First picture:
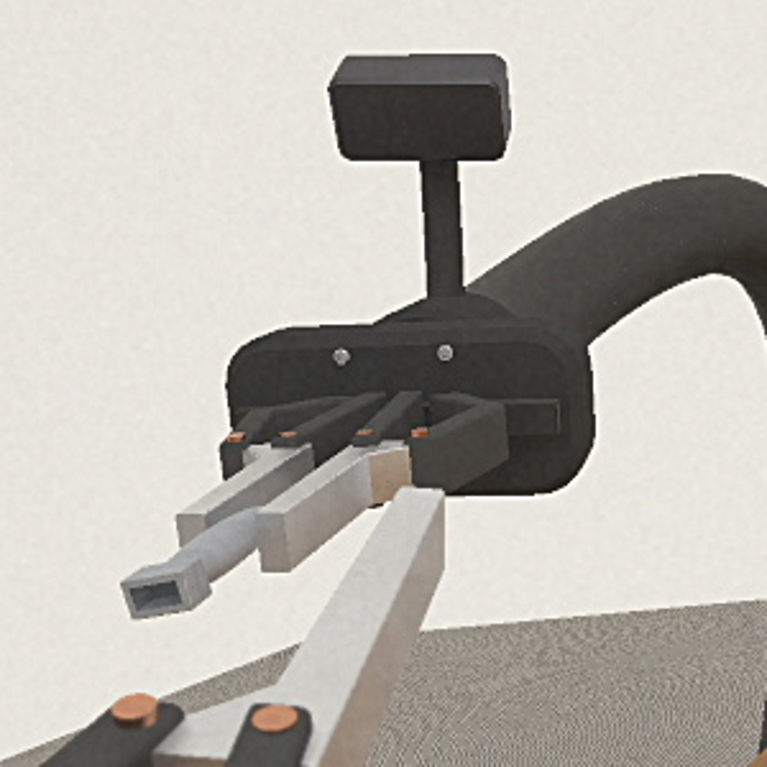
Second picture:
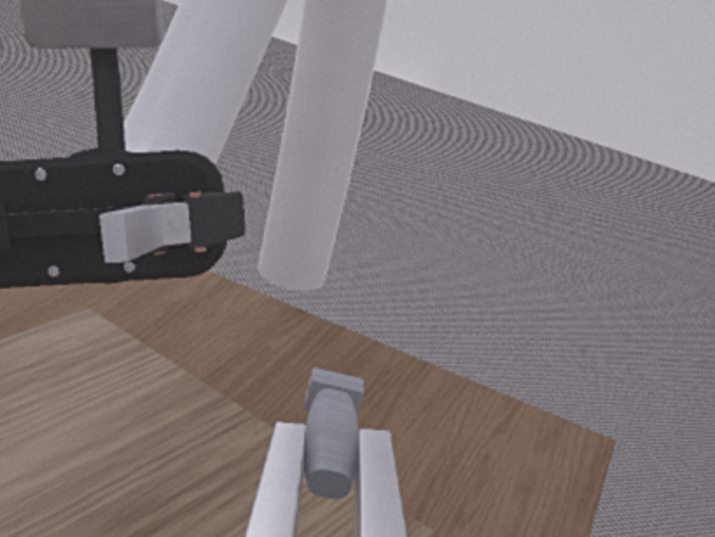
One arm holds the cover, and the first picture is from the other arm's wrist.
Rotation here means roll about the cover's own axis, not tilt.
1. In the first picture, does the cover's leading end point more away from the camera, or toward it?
Toward

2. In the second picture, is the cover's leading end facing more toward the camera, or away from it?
Away

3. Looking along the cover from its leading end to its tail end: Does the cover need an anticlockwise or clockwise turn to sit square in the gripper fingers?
Clockwise

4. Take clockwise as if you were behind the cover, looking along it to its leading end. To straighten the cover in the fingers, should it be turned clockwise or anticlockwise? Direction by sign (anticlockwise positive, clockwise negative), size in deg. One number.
+9

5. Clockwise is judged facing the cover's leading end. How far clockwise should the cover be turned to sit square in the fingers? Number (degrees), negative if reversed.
+9

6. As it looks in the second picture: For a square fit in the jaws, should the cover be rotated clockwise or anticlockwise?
Anticlockwise
